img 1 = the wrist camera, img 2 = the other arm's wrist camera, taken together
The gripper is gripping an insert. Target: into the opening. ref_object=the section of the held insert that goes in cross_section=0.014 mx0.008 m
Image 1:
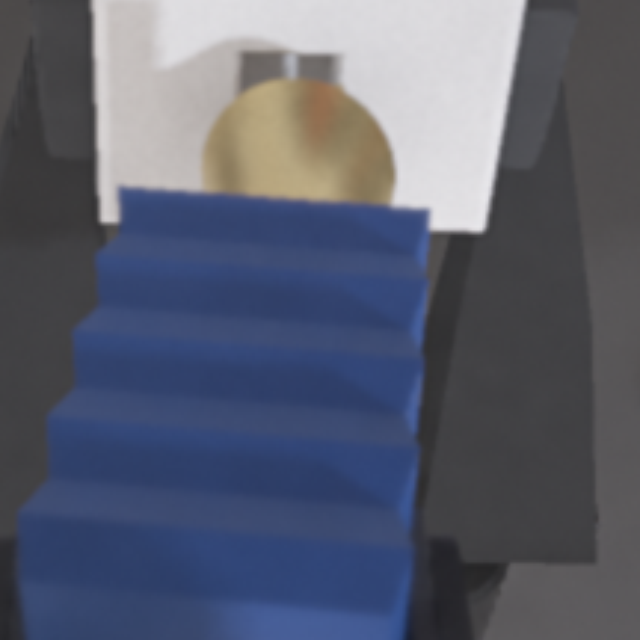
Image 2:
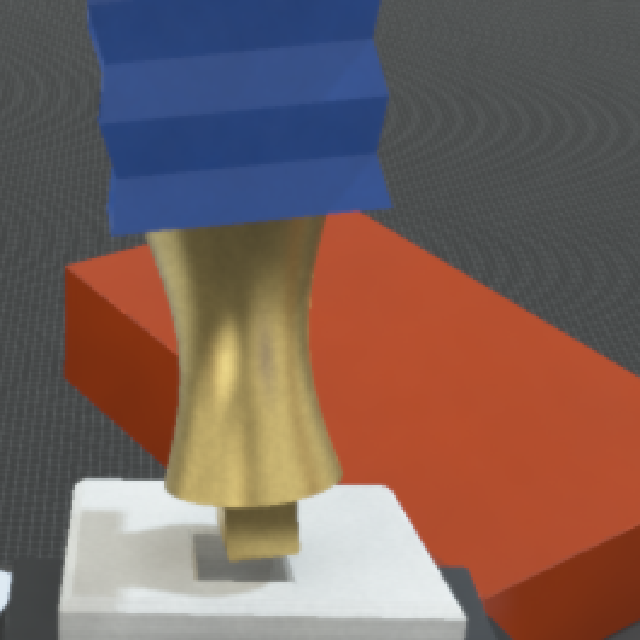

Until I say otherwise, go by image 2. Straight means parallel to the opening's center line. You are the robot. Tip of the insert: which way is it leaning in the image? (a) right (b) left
a

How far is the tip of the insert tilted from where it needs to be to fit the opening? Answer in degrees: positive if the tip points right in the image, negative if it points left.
+7°

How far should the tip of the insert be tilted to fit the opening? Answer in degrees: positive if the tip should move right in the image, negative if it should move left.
-7°

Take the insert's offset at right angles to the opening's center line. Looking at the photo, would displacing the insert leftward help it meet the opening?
Yes

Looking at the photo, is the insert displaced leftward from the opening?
No

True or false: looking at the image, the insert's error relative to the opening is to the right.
True
